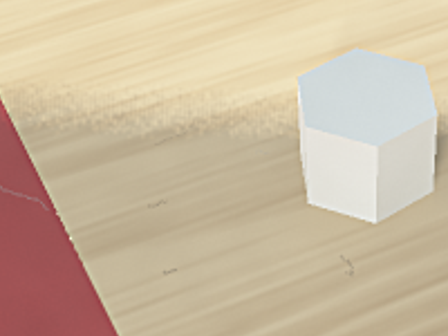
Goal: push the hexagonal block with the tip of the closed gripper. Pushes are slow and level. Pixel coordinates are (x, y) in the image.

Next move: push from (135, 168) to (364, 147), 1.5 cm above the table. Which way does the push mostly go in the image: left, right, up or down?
right

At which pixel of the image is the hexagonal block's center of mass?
(366, 134)

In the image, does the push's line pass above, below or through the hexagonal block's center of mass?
Below it

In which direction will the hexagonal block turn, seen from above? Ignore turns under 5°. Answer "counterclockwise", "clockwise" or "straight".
counterclockwise
